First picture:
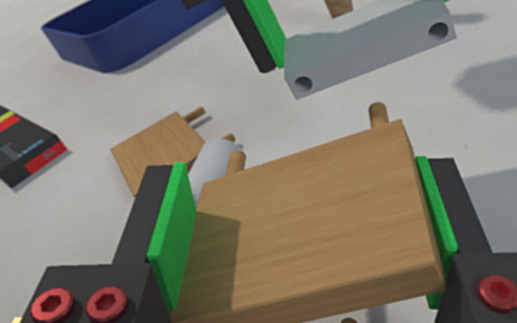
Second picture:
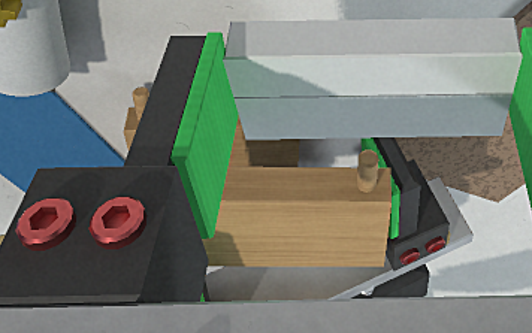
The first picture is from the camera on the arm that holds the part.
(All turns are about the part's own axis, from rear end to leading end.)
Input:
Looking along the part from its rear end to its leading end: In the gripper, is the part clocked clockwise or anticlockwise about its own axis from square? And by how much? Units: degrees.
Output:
23.5° anticlockwise

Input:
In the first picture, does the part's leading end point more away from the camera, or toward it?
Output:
away

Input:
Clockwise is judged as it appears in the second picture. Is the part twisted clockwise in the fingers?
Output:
yes

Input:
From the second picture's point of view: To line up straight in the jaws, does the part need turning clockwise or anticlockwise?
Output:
anticlockwise
